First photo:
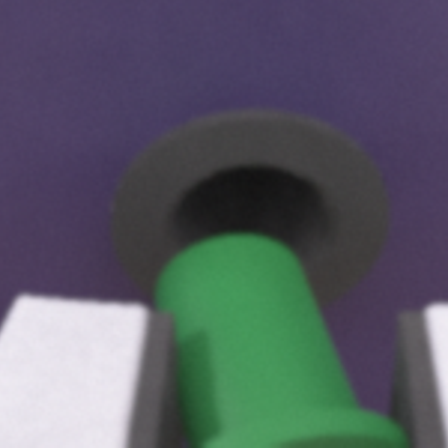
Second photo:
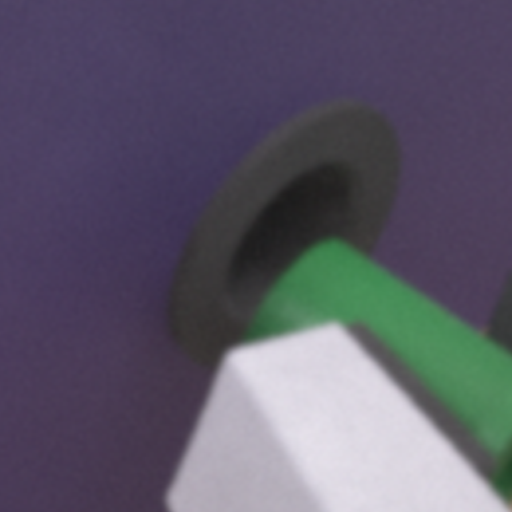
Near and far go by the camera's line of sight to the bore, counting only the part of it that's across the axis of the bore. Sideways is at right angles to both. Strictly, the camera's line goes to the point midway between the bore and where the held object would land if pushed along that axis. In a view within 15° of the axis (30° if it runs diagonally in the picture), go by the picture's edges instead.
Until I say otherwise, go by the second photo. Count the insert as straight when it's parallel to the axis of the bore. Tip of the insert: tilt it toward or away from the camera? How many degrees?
Away, 6.5°
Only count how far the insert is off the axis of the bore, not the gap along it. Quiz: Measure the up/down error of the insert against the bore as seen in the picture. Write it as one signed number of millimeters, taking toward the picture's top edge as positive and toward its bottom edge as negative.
-3.4 mm
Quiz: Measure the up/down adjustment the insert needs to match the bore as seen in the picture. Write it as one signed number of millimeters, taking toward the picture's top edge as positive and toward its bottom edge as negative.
+3.4 mm
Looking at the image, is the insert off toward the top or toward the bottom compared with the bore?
It's off toward the bottom of the image.
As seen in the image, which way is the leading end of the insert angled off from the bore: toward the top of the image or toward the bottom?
bottom
